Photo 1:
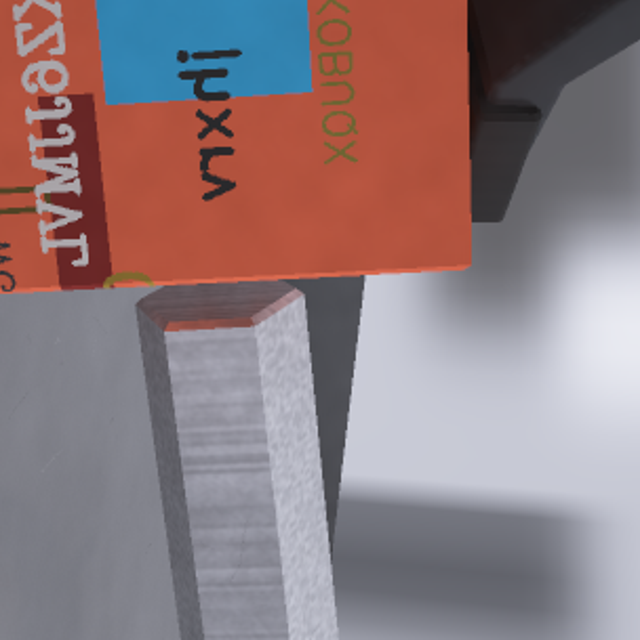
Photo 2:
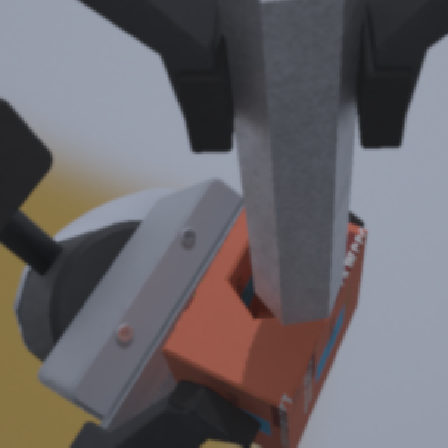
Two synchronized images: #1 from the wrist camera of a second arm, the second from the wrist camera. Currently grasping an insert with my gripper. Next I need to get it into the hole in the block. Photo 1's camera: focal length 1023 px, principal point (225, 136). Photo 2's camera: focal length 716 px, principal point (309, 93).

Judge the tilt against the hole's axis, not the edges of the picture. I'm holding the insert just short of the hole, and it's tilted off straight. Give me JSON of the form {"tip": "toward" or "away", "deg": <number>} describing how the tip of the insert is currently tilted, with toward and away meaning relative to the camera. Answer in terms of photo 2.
{"tip": "toward", "deg": 2}
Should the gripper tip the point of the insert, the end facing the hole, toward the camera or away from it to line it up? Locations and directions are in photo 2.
Away from it
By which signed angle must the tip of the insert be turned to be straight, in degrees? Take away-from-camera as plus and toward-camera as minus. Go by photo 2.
+2°
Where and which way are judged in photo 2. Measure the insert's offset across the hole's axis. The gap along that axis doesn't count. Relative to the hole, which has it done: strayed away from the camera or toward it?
toward
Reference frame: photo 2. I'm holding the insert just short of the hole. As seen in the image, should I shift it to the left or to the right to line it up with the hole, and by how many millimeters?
To the left, 5 mm
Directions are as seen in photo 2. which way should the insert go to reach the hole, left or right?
left
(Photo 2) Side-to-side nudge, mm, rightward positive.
-5 mm
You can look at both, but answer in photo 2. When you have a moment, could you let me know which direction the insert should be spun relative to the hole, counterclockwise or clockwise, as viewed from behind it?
Clockwise
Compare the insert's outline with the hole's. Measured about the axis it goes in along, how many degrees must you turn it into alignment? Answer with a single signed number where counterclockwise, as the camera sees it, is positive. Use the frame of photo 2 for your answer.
-4 degrees
